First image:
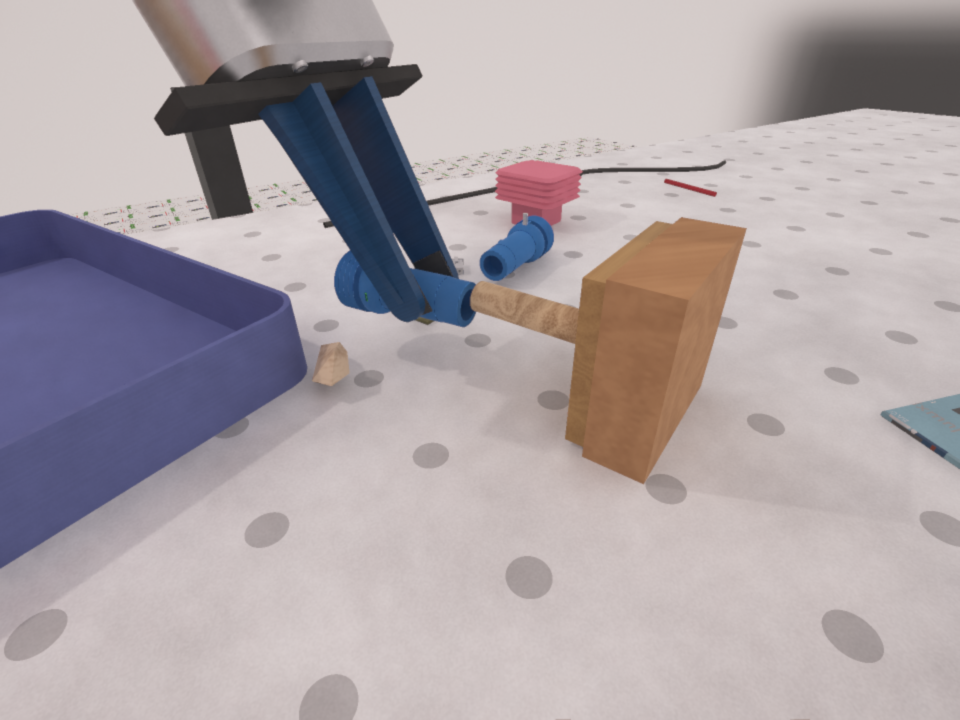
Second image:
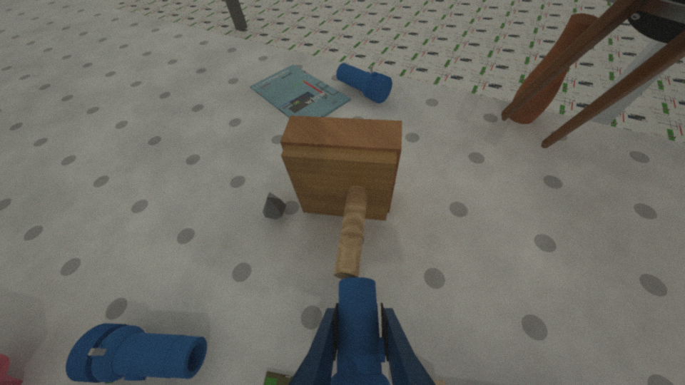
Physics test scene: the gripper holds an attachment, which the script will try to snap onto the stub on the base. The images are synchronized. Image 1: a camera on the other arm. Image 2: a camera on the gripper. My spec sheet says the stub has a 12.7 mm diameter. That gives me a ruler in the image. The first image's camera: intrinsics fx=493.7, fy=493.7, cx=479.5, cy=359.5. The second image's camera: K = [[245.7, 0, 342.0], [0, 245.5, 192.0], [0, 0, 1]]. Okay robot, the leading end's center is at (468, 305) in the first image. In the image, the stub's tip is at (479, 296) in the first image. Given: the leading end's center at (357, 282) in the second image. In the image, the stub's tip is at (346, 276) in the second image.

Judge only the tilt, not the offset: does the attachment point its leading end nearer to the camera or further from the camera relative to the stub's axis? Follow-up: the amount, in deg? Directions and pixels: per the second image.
1° further
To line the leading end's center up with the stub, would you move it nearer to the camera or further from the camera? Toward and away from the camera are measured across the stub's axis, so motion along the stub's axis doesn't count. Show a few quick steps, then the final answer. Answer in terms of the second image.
The second image: leading end at (357, 282), stub at (346, 276)
The first image: leading end at (468, 305), stub at (479, 296)
Let g be the gap along the axis, d the offset away from the second image's camera, and s the offset to the right in the second image
s ≈ 5.8 mm
In the second image it looks 1.7 mm out along the axis: 0.97 g + 0.25 d - 0.01 s = 1.7
In the first image it looks 4.7 mm across the axis (down is positive): 0.82 d + 0.57 s = 4.7
Solving: g = 1.4 mm, d = 1.7 mm
=> nearer
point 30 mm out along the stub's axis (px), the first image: (423, 278)
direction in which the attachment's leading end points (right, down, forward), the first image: [0.88, 0.25, -0.40]
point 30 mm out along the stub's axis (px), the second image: (336, 345)
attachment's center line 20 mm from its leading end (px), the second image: (358, 326)
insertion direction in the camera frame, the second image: [0.15, -0.82, 0.55]
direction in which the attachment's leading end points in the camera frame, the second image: [0.01, -0.83, 0.56]
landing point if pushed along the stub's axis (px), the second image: (357, 279)
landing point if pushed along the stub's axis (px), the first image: (471, 305)
